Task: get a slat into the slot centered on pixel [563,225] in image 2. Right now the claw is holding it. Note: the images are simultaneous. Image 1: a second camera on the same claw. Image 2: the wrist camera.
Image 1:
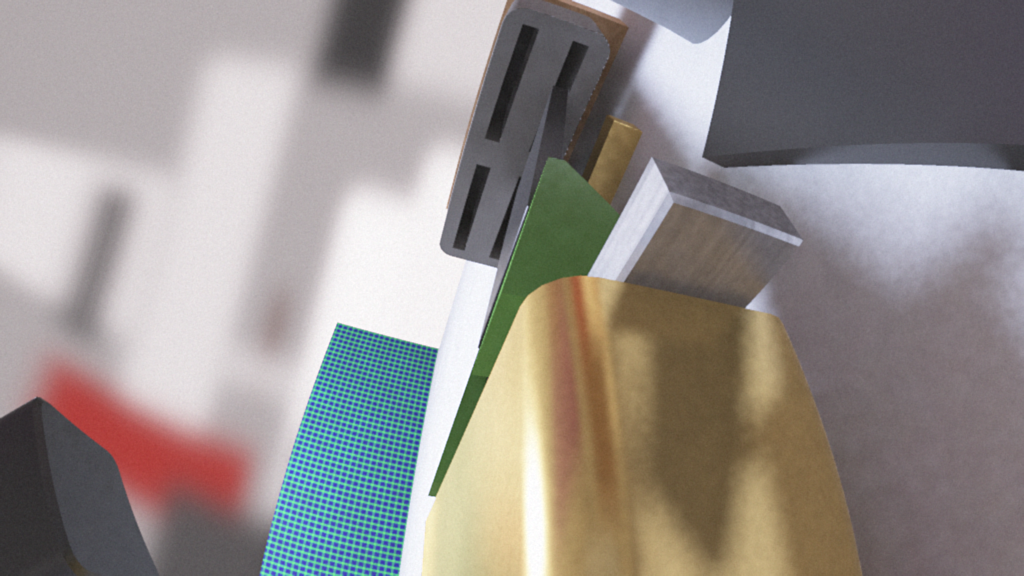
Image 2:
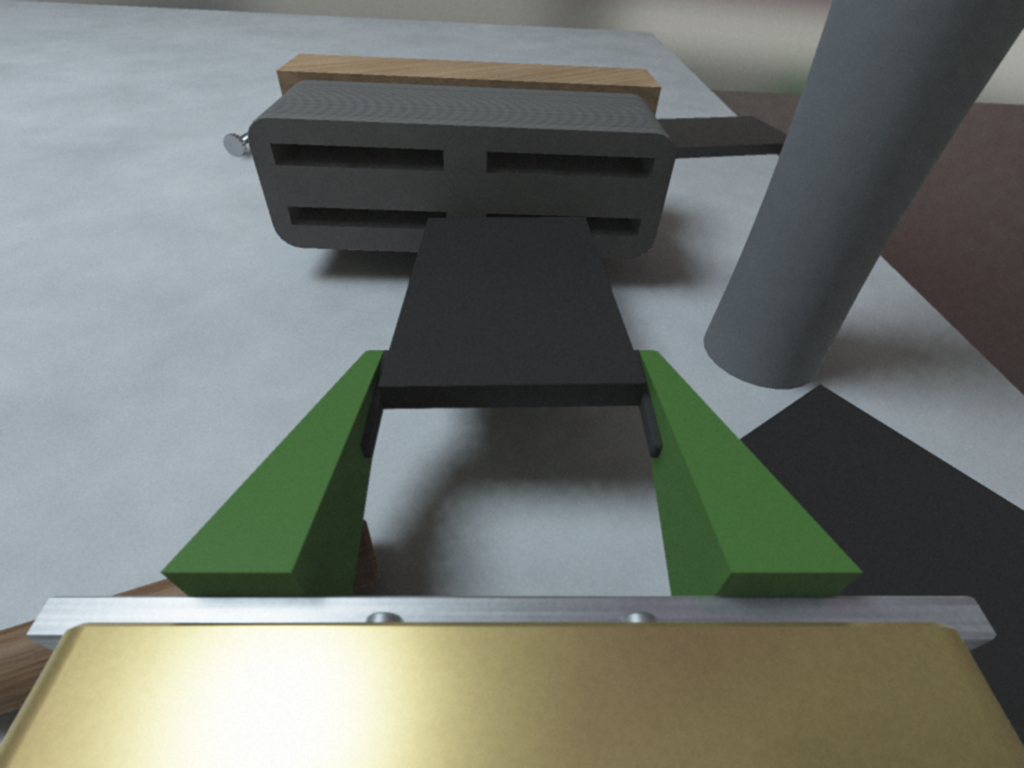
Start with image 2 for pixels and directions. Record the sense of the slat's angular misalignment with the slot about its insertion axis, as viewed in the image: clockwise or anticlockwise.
anticlockwise
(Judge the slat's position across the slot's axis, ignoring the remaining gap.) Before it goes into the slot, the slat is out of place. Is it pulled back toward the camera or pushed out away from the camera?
Pulled back
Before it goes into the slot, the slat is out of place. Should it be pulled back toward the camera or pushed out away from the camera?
Pushed out
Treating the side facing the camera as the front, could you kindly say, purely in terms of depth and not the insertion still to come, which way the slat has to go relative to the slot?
Toward the back
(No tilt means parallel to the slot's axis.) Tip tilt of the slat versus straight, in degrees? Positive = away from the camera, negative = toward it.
+5°
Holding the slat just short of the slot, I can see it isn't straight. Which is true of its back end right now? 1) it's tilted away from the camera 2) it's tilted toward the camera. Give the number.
2
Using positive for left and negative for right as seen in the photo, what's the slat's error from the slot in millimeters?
+20 mm
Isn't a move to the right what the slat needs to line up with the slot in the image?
Yes
